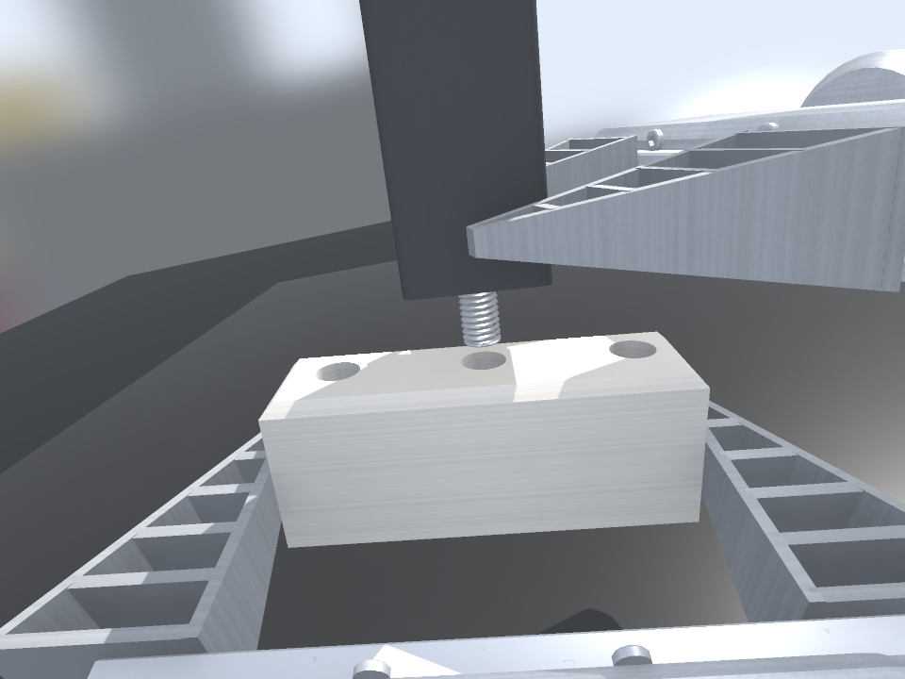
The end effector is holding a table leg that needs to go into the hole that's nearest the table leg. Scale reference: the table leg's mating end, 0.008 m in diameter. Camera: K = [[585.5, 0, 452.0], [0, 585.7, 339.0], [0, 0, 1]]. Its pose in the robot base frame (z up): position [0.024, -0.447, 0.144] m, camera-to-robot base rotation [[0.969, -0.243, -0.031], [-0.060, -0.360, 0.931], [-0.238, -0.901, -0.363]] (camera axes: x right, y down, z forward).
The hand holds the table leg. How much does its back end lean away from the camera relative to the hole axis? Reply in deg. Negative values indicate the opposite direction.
2
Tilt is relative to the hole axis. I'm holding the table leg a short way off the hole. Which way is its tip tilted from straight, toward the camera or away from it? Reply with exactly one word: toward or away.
toward
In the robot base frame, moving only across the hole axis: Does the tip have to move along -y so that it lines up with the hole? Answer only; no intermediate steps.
yes
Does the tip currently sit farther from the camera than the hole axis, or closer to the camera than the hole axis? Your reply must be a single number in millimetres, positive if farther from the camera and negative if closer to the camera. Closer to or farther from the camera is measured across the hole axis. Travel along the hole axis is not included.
2.3
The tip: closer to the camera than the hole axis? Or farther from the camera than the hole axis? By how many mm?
farther, 2.3 mm
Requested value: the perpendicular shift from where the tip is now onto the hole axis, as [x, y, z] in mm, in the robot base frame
[-0.2, -2.3, 0.0]
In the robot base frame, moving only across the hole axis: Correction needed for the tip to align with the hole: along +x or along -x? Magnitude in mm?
-x, 0.2 mm
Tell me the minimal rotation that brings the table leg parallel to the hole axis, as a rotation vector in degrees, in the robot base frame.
[2, 2, 0]
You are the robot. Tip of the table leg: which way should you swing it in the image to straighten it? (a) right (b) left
b
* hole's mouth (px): [483, 360]
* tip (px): [482, 341]
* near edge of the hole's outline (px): [484, 369]
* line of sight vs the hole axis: 66°
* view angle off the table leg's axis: 70°
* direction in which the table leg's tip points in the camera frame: [0.11, 0.94, 0.34]
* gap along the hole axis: 3.4 mm
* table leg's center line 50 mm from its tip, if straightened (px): [463, 78]
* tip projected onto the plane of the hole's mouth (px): [483, 355]
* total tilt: 2°
